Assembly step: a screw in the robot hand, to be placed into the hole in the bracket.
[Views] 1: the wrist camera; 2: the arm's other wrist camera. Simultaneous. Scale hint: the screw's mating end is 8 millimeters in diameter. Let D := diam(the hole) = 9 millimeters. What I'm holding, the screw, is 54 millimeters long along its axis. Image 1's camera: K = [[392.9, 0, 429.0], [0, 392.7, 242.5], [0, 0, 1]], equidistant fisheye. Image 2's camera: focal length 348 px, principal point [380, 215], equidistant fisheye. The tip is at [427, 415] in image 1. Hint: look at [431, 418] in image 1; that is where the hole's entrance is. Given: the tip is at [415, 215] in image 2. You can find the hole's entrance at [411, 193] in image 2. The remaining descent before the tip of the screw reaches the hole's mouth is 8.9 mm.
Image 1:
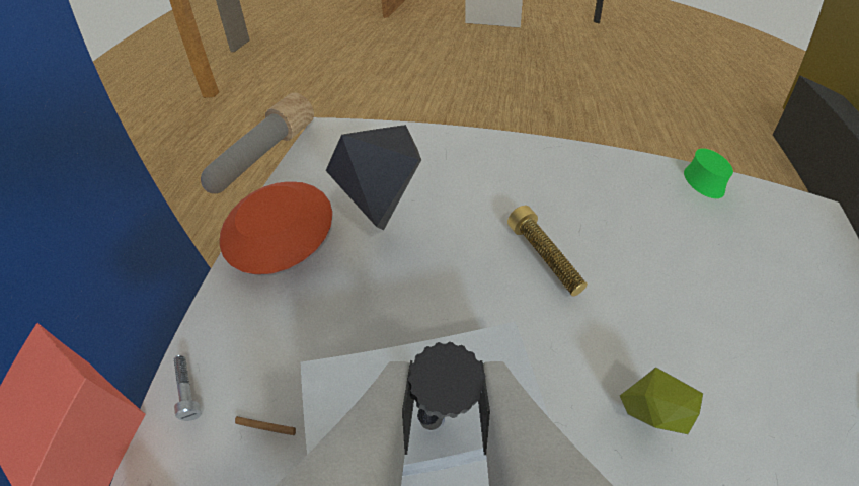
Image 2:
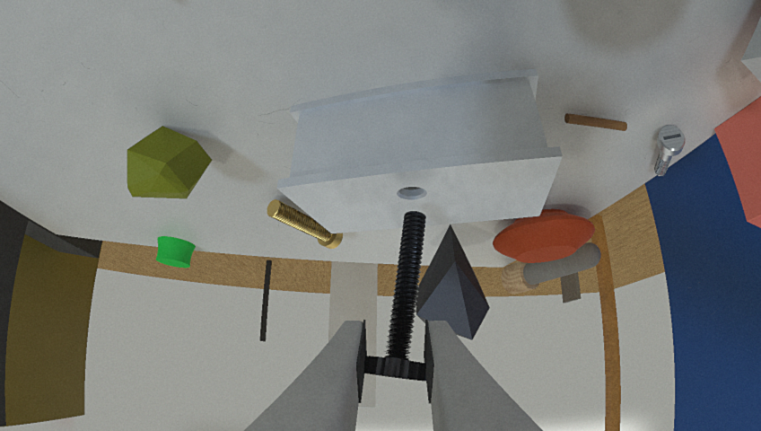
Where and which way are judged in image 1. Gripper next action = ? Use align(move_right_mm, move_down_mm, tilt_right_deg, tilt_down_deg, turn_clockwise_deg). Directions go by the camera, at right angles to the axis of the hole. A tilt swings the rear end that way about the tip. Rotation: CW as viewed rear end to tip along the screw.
align(1.0, -0.9, -7, -5, 0)
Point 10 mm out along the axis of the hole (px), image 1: [430, 412]
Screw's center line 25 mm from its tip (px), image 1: [434, 402]
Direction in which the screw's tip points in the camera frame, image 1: [-0.09, 0.57, 0.81]
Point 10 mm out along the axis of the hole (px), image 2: [412, 219]
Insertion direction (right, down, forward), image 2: [0.01, -0.93, 0.37]
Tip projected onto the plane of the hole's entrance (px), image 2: [414, 192]
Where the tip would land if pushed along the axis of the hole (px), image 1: [428, 421]

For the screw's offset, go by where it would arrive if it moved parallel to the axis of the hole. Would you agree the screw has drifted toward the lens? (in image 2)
Yes

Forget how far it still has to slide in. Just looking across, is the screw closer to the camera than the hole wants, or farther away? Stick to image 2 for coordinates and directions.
closer
